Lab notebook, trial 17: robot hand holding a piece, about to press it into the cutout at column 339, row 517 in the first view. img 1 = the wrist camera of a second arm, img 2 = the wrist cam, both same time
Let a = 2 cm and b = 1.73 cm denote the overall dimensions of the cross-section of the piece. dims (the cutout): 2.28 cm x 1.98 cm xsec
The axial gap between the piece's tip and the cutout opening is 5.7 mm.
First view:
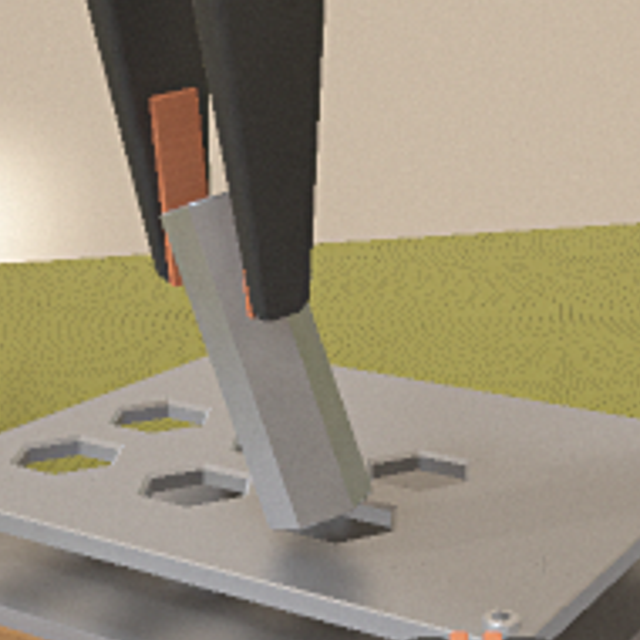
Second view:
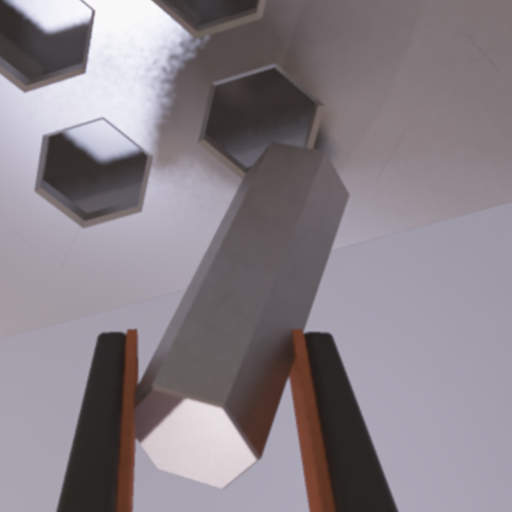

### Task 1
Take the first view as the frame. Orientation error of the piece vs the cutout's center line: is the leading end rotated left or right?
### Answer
right
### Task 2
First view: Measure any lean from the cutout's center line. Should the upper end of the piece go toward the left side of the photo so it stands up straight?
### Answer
No
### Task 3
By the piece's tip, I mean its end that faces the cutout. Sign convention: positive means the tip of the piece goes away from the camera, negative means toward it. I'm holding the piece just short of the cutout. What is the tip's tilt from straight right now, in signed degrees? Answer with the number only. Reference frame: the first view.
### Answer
-9
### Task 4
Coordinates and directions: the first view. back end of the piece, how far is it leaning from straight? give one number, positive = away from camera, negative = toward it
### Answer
+9°
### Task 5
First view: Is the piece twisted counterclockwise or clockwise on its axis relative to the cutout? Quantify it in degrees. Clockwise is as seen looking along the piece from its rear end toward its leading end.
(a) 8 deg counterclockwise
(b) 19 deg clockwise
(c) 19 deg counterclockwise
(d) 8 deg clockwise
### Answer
b
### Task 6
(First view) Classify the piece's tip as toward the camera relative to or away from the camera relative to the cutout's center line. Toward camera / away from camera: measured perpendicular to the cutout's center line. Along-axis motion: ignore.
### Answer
toward
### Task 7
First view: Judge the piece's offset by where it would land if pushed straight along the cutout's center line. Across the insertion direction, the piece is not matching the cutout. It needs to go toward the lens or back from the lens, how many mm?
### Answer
Back from the lens, 11 mm.
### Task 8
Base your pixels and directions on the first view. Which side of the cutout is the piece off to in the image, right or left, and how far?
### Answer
Left, 3 mm
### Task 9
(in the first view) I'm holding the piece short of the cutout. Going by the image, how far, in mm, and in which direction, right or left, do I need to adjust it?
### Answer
3 mm, right
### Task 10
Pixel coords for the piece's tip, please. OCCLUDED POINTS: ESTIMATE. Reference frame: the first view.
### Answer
[322, 511]
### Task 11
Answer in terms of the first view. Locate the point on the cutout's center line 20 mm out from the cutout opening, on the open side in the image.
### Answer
[339, 417]
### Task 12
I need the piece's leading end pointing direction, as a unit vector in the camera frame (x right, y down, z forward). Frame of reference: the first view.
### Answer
[0.32, 0.94, 0.08]
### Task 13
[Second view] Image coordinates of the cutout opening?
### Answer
[260, 124]
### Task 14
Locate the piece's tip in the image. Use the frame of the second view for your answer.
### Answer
[297, 183]
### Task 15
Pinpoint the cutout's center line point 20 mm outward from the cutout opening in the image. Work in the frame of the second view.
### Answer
[266, 171]
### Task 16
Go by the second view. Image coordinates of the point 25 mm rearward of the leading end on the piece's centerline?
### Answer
[260, 269]
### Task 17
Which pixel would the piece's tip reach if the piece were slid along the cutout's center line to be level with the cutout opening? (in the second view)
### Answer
[294, 169]
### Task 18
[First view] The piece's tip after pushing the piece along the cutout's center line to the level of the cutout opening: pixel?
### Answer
[322, 540]
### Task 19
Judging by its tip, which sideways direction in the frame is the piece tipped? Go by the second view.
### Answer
Right
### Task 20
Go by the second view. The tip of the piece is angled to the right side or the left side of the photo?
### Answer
It is angled to the right side.
